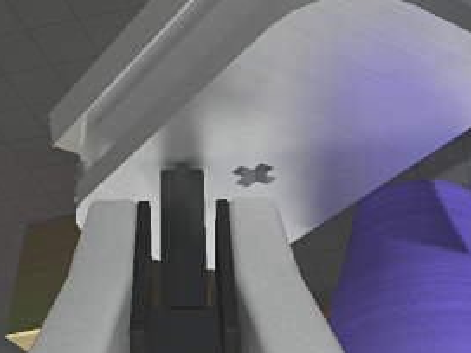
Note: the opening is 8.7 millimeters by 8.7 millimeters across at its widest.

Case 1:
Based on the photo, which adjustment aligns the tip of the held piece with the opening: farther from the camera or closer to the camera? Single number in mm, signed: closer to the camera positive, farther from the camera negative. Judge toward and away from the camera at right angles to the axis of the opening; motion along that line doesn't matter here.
-2.7
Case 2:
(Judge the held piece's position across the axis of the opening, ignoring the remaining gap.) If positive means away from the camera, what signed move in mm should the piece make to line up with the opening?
+2.7 mm
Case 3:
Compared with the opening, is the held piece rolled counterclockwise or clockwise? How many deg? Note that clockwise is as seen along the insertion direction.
32.8 deg counterclockwise
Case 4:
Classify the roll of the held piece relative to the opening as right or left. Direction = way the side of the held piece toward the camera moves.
left
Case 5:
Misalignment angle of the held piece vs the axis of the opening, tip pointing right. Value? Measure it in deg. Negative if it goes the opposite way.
0.0
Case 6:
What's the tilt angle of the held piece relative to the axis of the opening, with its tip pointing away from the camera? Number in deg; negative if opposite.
0.1
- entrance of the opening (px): (254, 175)
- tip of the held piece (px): (182, 171)
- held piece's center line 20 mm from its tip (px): (183, 267)
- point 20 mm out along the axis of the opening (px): (261, 270)
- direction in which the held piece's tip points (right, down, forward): [-0.02, -0.78, 0.62]
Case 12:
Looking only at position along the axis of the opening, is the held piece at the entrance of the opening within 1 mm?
yes
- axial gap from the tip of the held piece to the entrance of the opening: 0.2 mm
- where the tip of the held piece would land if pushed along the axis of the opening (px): (182, 171)
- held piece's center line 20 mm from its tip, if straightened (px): (183, 267)
